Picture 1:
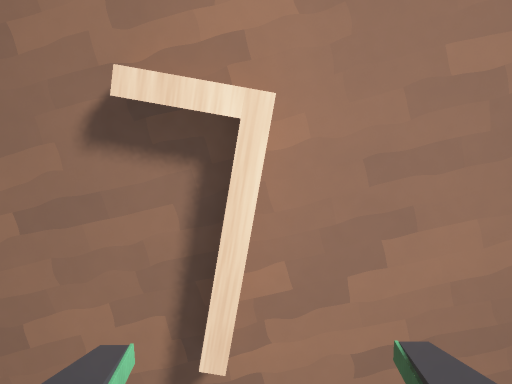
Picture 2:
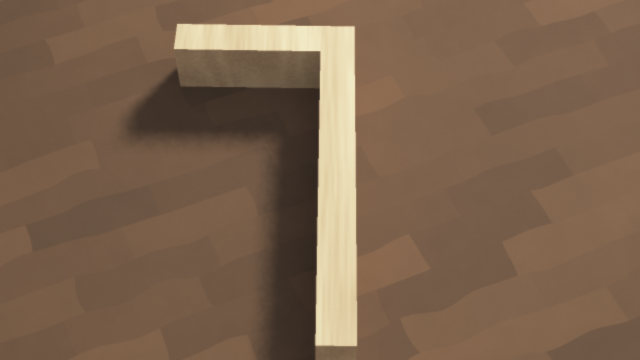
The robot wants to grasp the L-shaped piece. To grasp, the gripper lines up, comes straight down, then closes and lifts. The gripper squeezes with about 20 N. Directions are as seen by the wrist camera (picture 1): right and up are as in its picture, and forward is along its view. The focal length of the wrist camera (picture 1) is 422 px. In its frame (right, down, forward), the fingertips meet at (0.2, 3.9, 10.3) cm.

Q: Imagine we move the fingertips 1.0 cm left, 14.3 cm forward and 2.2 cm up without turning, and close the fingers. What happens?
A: It's held firmly, and lifts cleanly.

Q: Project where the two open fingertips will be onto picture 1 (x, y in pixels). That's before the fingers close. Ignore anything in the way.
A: (188, 222) and (296, 221)

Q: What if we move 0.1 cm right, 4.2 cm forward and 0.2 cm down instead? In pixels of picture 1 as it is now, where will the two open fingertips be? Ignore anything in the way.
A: (171, 312) and (355, 309)

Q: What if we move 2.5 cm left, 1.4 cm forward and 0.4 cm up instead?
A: (59, 318) and (287, 315)

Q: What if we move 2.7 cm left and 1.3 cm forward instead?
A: (51, 334) and (279, 331)

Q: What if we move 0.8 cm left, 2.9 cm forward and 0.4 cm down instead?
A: (134, 328) and (335, 326)

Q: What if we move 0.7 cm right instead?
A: (164, 353) and (423, 350)

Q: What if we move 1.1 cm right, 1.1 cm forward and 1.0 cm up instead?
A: (185, 299) and (419, 296)
